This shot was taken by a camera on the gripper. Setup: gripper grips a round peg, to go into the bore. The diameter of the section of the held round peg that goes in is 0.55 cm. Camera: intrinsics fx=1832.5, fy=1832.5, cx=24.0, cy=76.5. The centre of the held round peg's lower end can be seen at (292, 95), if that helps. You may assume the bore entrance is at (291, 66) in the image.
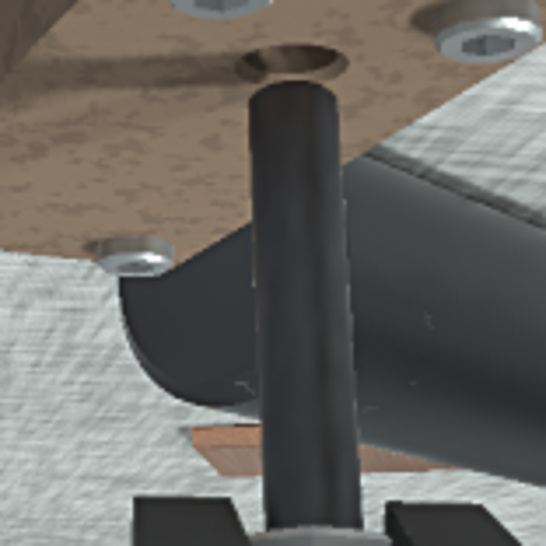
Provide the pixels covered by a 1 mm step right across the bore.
16.5

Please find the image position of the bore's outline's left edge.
(244, 68)

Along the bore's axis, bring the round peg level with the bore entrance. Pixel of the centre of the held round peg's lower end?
(290, 66)

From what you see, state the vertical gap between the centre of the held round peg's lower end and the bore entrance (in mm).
2 mm

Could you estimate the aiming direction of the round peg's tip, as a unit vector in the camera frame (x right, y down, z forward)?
[0.01, -0.91, 0.41]

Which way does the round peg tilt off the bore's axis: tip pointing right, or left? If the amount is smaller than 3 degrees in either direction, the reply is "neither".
neither

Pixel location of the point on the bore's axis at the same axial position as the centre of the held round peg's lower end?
(292, 95)

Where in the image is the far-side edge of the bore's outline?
(292, 83)
